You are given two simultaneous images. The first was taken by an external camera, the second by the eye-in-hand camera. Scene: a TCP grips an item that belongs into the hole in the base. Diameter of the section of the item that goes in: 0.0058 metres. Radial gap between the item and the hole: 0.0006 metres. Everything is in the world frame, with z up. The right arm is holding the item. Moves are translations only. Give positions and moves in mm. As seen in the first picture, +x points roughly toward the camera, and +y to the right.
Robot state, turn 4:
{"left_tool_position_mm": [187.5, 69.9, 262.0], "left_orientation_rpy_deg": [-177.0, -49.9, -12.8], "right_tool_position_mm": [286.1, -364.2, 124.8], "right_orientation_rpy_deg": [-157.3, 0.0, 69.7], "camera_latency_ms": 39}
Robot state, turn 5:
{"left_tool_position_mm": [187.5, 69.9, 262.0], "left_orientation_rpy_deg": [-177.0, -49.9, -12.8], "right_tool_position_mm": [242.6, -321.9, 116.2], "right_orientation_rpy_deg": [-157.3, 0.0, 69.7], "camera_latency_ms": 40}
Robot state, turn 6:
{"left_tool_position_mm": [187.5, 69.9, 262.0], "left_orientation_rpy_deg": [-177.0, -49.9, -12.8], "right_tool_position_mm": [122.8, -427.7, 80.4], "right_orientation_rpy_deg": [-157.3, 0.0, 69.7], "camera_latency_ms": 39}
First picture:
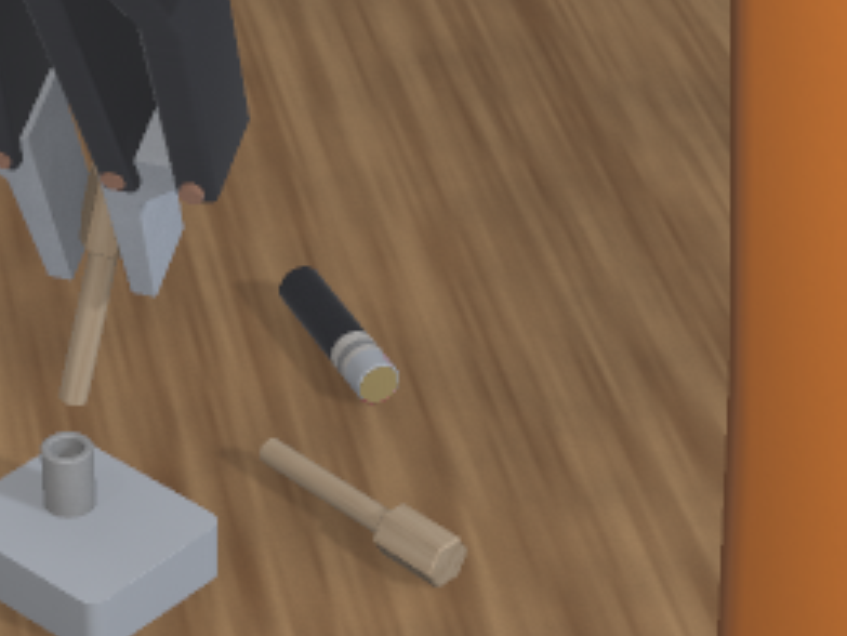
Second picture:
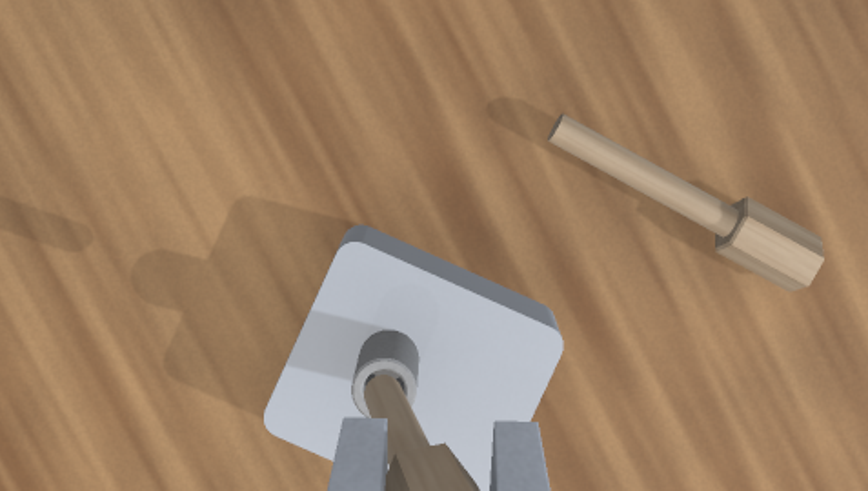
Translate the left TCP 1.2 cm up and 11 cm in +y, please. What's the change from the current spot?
[0.0, 110.0, 12.0]
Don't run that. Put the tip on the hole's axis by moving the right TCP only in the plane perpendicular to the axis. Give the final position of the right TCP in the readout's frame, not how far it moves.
[126.0, -429.3, 80.4]
